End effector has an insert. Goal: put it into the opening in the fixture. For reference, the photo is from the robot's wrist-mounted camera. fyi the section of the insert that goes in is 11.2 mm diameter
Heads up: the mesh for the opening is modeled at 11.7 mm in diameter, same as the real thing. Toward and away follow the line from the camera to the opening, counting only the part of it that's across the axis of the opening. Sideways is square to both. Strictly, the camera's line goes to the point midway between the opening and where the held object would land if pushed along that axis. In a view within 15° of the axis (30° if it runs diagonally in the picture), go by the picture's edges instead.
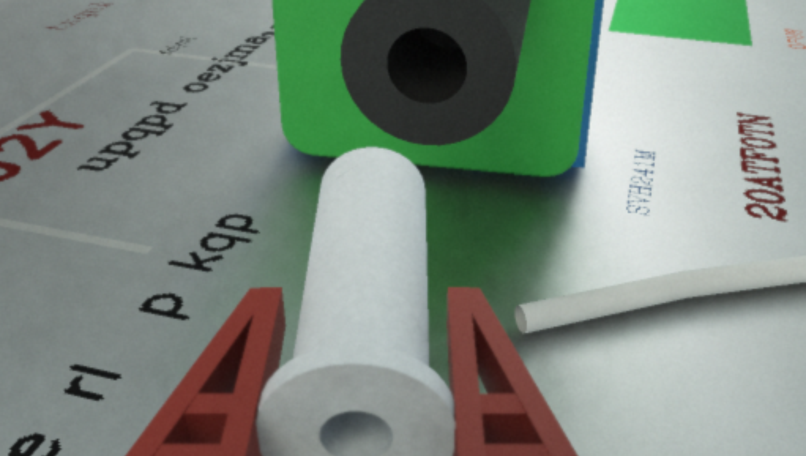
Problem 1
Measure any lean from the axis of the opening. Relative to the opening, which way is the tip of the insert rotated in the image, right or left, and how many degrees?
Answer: Left, 11 degrees
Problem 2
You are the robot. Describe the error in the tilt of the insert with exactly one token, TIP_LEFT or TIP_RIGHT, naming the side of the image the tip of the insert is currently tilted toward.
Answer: TIP_LEFT
